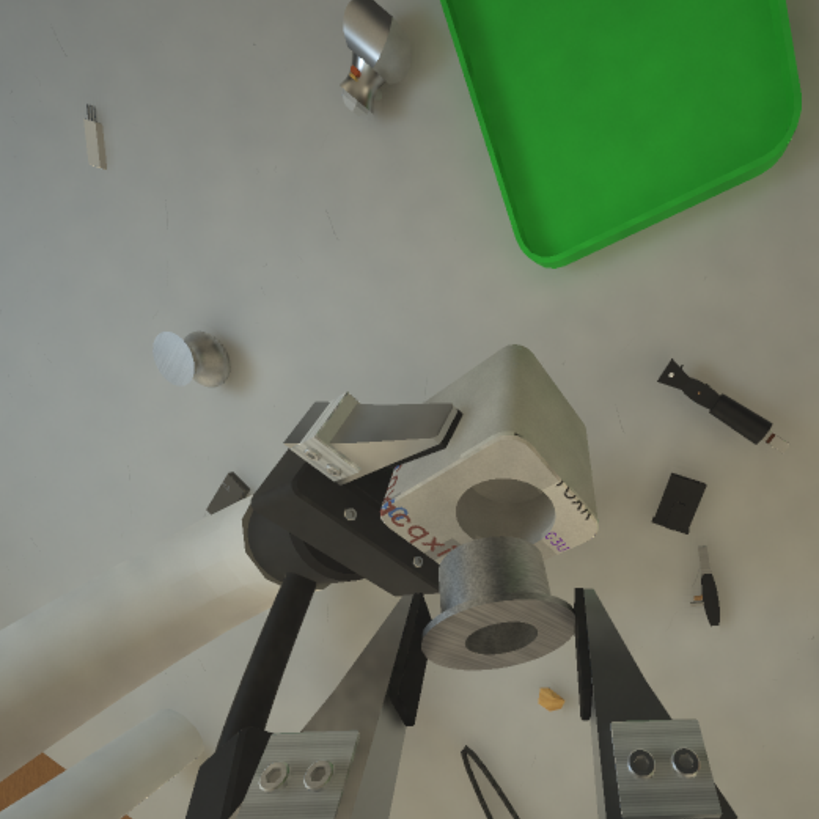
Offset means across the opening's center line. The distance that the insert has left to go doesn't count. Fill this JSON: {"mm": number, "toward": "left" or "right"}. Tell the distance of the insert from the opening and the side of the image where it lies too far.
{"mm": 3.1, "toward": "left"}
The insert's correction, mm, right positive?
3.1 mm
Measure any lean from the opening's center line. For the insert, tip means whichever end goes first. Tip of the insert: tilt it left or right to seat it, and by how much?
Right by 11°
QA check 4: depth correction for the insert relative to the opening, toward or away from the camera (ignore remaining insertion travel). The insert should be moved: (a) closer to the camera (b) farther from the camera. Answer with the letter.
a
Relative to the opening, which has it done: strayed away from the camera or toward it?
away
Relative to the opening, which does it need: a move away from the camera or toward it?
toward
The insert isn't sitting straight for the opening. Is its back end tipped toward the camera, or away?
Away
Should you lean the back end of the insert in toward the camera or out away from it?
toward
